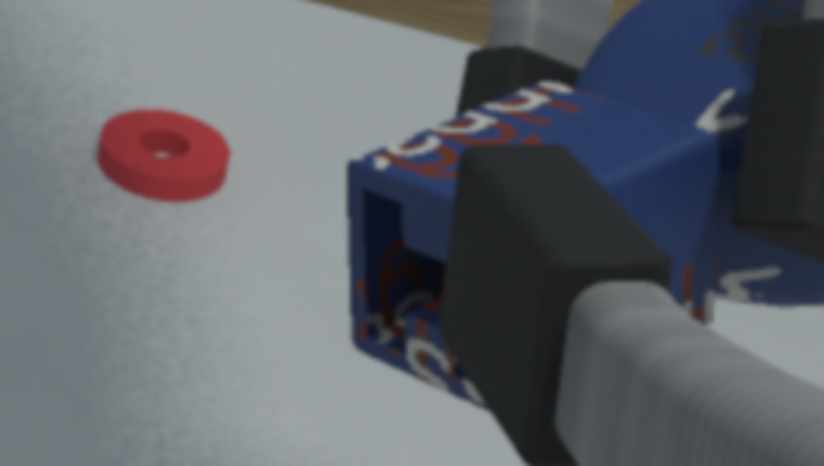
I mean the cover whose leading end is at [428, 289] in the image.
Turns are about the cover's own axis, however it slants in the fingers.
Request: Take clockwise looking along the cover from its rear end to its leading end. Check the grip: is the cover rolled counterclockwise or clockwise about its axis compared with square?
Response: counterclockwise
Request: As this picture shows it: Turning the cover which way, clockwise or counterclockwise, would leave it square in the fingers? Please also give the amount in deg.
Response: 19 deg counterclockwise
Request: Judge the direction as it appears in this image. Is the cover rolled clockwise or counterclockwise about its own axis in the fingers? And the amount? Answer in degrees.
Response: 19 deg clockwise
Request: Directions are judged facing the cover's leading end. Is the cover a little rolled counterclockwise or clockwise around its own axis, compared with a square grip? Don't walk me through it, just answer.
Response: clockwise
